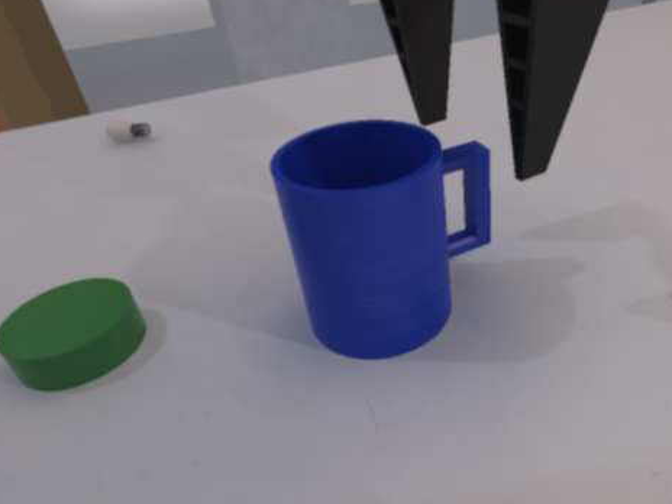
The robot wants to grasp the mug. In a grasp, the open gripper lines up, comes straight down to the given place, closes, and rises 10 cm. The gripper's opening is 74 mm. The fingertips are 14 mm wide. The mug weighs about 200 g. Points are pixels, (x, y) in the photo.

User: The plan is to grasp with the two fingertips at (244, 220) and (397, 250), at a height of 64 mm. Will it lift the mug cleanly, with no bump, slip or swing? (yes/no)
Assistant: no
